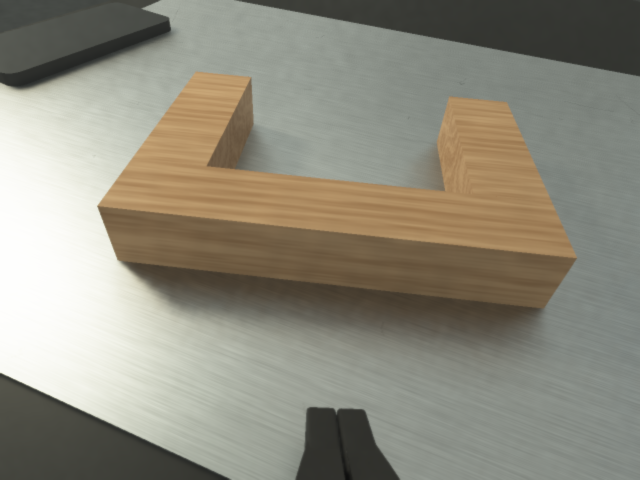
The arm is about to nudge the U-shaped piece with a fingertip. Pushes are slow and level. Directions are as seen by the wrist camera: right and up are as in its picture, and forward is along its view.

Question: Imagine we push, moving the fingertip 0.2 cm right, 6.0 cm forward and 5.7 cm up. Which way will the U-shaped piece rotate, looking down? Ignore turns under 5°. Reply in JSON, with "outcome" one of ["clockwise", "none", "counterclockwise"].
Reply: {"outcome": "none"}

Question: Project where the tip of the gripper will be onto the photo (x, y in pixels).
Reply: [336, 223]

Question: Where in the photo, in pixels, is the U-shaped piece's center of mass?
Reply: [338, 187]

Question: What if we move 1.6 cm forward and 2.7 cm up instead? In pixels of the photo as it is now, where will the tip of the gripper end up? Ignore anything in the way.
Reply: [333, 316]

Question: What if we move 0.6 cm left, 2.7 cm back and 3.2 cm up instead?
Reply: [311, 328]

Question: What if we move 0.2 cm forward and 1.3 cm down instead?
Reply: [335, 469]
